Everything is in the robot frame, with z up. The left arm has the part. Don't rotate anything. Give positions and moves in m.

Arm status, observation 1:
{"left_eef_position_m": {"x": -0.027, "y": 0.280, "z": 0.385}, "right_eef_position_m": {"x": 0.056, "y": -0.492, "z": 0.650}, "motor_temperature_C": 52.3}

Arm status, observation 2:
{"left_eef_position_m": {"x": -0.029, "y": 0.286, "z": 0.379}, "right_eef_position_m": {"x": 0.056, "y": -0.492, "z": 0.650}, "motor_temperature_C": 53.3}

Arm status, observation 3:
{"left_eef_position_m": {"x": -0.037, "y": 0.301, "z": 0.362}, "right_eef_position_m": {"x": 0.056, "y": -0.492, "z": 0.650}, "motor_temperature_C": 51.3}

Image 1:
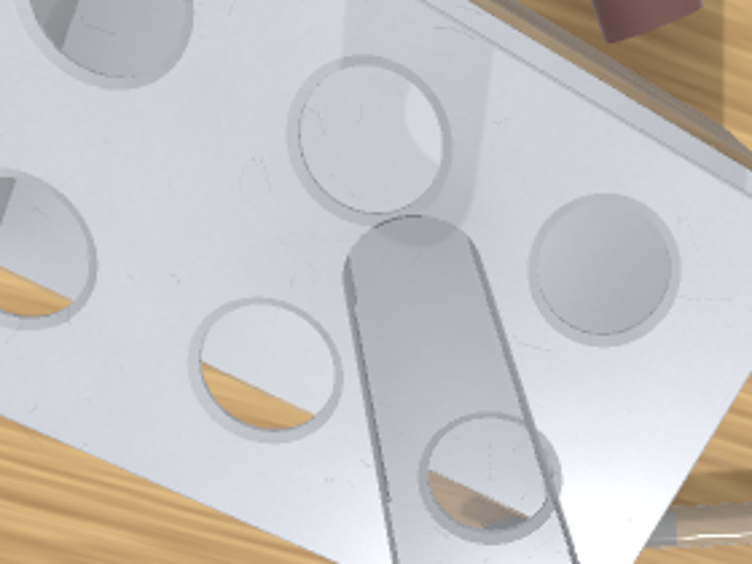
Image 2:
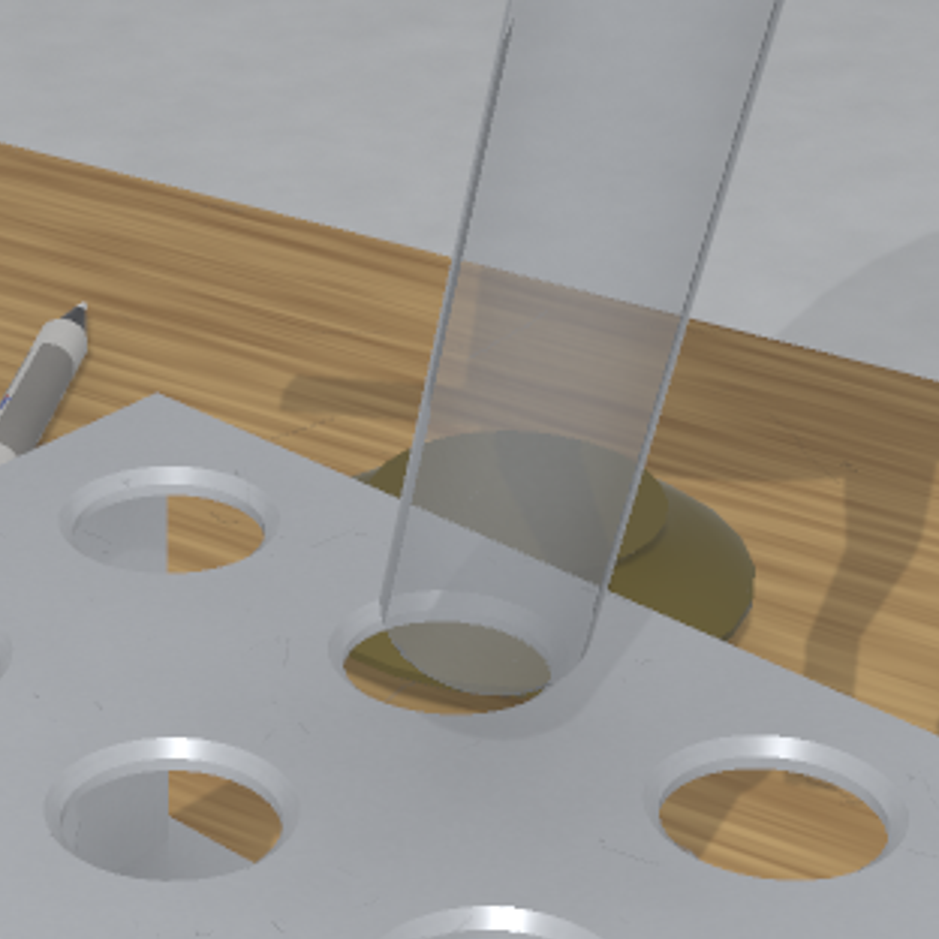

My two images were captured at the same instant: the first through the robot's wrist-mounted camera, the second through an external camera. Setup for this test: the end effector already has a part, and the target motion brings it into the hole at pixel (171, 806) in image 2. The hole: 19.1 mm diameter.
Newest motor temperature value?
51.3 C

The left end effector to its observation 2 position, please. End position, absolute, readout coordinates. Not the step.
{"x": -0.029, "y": 0.286, "z": 0.379}

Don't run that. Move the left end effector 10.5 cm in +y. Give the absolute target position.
{"x": -0.037, "y": 0.406, "z": 0.362}
